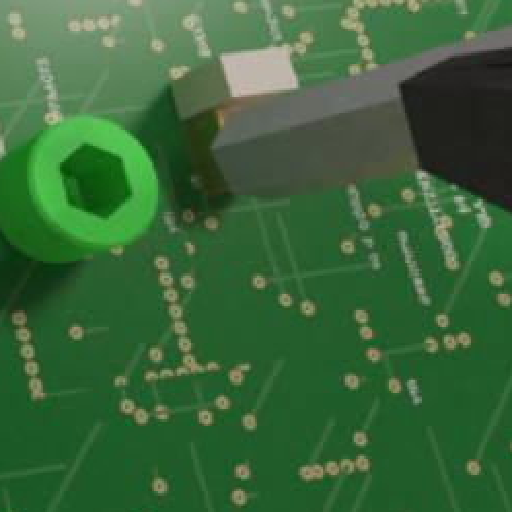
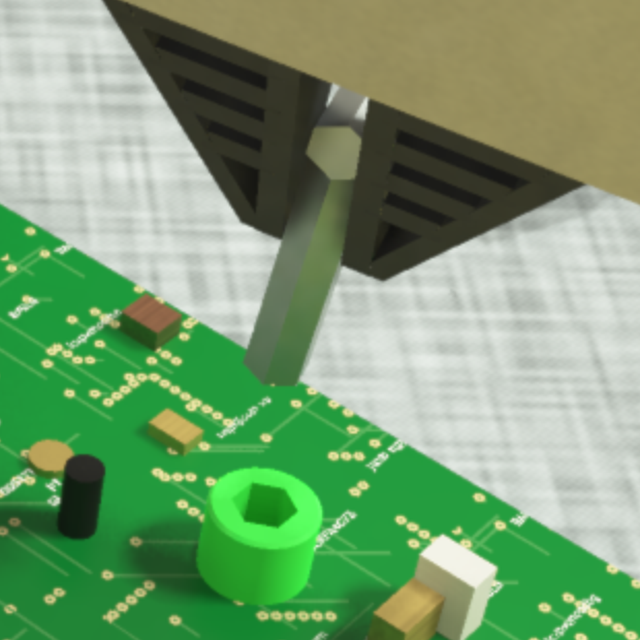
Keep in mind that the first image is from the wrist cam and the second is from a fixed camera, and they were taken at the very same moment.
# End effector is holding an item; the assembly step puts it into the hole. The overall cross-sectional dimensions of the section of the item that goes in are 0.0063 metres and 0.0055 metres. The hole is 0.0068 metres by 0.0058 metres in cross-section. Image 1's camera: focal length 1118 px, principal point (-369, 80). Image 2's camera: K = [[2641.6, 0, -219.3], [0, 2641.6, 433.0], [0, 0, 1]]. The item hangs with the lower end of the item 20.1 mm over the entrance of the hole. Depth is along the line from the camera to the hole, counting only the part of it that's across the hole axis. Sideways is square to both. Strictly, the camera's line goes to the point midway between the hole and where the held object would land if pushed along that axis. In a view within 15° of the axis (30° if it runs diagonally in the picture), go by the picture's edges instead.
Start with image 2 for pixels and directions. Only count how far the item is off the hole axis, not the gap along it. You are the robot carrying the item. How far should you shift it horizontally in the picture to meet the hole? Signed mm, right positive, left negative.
+1.7 mm
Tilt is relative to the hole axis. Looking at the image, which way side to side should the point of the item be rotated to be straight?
Right
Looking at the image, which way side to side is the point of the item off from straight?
Left
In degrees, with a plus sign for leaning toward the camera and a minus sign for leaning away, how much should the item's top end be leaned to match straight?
-7°
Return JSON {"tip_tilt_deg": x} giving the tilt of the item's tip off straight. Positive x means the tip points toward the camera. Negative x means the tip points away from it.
{"tip_tilt_deg": -7}
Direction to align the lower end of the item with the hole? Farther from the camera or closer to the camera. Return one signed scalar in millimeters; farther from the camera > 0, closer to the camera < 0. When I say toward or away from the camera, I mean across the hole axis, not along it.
+2.2
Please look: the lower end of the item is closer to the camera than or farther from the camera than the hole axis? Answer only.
Closer
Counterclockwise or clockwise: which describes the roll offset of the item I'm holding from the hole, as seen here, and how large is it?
Counterclockwise, 16°.
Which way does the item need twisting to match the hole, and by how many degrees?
Clockwise, 16°
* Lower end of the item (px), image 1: (247, 157)
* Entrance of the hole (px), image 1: (95, 180)
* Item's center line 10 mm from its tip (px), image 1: (374, 124)
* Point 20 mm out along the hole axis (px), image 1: (239, 117)
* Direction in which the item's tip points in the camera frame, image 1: [-0.23, 0.26, 0.94]
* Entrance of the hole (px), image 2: (264, 505)
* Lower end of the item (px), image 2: (274, 366)
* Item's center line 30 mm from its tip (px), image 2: (350, 138)
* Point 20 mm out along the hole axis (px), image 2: (295, 355)
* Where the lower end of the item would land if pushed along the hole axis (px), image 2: (244, 516)
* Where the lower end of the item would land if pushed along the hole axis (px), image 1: (99, 213)
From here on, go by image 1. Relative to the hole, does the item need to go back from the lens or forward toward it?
Back from the lens, 1.1 mm.
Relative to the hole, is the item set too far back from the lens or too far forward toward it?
Too far forward toward the lens, 1.1 mm.
